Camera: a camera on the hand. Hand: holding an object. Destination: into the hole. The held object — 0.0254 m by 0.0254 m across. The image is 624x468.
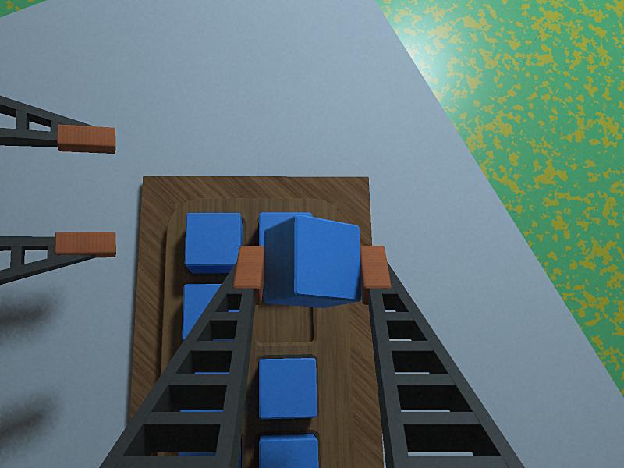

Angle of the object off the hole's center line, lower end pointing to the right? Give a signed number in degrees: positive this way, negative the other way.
-29

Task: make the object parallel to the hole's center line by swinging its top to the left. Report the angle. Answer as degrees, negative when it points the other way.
29

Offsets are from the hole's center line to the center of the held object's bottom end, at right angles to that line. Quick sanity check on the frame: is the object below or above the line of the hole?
Above

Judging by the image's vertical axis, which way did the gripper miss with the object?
Up

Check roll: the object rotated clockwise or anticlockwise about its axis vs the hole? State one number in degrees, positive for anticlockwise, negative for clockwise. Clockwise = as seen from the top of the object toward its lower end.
-1

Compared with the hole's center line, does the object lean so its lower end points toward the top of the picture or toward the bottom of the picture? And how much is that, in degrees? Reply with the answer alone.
0 degrees

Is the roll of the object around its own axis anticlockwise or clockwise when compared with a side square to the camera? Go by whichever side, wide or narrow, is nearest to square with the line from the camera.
clockwise

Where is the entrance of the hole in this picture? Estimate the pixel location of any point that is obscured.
[285, 314]

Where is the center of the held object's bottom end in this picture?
[295, 269]

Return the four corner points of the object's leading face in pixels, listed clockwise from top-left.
[265, 230], [324, 239], [324, 306], [263, 301]

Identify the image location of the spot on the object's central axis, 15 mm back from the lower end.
[320, 261]

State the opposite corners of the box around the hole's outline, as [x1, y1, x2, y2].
[258, 286, 314, 342]

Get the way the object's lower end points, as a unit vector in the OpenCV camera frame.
[-0.55, 0.21, 0.81]

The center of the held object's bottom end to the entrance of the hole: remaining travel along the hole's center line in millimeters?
Hard to tell from nearly end-on: probably 62 to 90 mm. A look from the side would help.

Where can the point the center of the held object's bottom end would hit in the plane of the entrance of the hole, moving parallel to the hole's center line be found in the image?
[287, 299]

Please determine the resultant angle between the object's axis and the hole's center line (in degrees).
29
